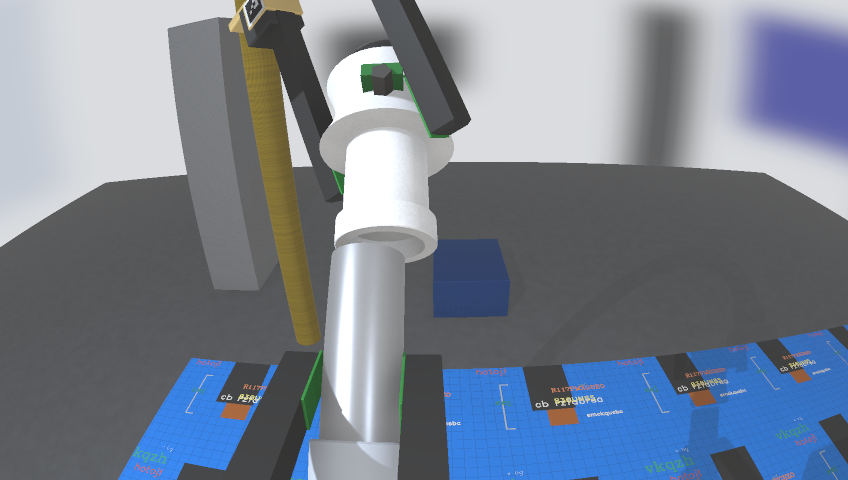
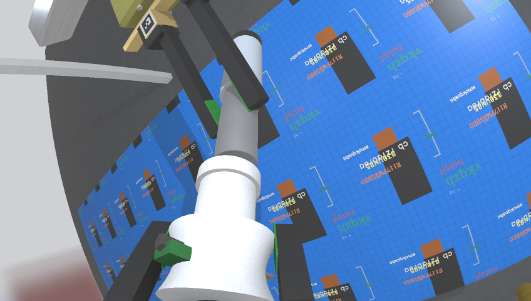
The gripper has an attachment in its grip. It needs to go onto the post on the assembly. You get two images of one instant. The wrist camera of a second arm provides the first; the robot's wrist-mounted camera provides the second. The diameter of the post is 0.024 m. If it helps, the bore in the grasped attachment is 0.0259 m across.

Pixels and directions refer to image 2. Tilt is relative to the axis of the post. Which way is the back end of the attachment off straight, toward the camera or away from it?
Toward the camera, by 4°.
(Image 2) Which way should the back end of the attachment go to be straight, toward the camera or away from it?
Away from the camera, by 4°.
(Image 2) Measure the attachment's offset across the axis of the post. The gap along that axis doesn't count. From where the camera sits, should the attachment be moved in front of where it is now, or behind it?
in front
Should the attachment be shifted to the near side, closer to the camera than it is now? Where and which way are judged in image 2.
Yes
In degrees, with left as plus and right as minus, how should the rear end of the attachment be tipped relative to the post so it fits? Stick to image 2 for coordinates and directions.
-2°
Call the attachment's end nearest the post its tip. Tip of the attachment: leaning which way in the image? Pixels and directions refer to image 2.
Right
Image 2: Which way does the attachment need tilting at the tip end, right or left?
Left
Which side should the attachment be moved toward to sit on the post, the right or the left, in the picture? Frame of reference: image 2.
right
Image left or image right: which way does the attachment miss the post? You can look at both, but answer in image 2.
Image left
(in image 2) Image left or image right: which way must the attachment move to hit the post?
Image right
